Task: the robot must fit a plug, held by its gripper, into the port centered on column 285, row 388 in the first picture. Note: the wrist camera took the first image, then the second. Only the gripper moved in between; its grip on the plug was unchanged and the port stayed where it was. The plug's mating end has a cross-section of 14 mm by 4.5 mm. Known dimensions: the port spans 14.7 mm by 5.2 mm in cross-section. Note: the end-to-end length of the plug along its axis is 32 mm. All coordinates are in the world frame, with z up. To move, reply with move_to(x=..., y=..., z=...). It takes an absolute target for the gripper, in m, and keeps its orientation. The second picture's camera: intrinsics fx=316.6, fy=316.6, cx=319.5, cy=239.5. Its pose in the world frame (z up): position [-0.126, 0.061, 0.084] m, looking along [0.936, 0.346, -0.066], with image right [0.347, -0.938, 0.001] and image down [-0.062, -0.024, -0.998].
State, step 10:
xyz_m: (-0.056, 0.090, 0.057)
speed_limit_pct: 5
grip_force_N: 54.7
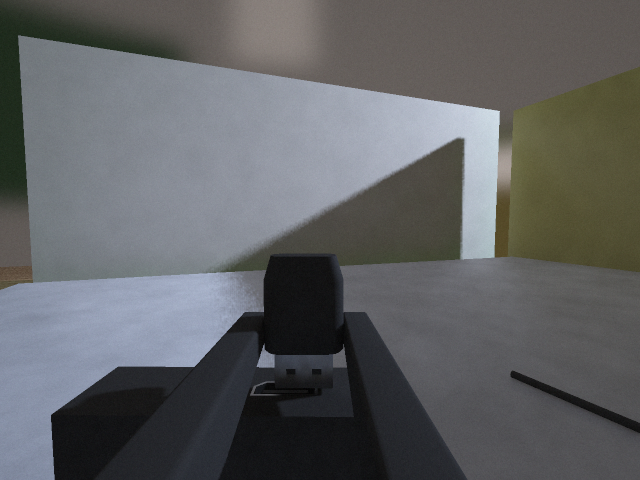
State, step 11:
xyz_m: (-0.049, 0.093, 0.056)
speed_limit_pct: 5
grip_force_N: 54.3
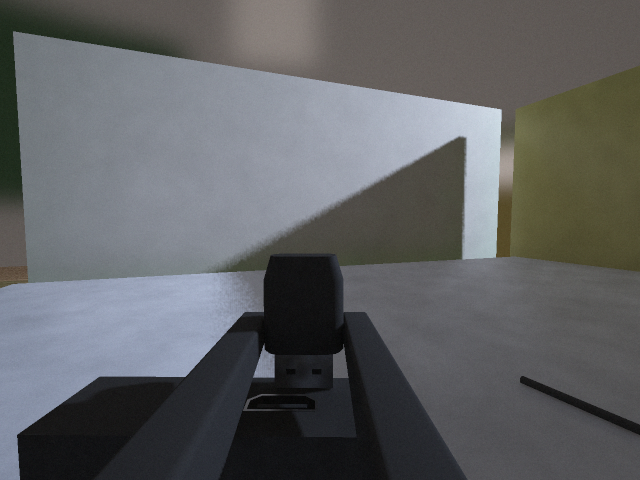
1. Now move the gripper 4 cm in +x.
move_to(x=-0.009, y=0.093, z=0.056)

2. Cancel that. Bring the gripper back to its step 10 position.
move_to(x=-0.056, y=0.090, z=0.057)

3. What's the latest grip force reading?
54.3 N
